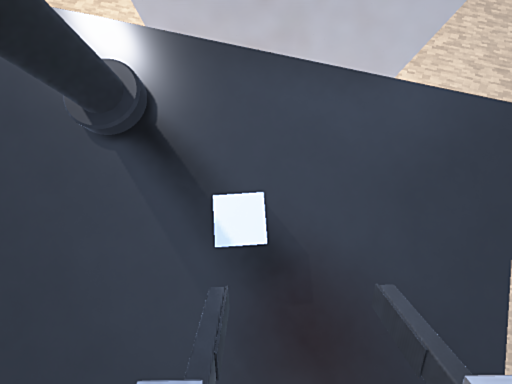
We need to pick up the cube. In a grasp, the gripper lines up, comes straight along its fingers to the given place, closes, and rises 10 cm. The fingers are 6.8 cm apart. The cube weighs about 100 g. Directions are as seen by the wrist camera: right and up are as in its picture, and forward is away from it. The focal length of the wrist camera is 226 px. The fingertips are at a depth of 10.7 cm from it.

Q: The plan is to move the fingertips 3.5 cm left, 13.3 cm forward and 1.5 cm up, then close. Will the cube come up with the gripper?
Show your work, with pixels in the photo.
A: Open fingertips: (211, 224) and (275, 223)
Their height above the table: 2.1 cm
Way in: clear.
The fingers overlap it by 3.3 cm from their tips.
Width at the pads: 4.8 cm
Once gripped, the pads press on it head-on.
Weight: about 100 g
Center of mass: (241, 219)
The pads can hold that.
Answer: Yes

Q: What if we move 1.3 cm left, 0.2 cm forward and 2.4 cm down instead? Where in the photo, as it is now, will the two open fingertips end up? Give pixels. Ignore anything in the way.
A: (202, 344) and (343, 341)

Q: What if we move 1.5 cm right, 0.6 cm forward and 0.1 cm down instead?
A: (261, 292) and (396, 291)

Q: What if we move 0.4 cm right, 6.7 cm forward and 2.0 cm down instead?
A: (244, 281) and (333, 280)

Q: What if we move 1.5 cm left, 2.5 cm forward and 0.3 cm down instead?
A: (208, 282) and (325, 280)

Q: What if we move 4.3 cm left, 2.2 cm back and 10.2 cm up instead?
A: (105, 50) and (287, 48)

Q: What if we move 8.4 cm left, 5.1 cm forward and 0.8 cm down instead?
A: (116, 274) and (214, 272)

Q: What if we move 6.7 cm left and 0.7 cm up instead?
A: (86, 281) and (230, 279)

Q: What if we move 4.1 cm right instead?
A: (316, 296) and (460, 294)
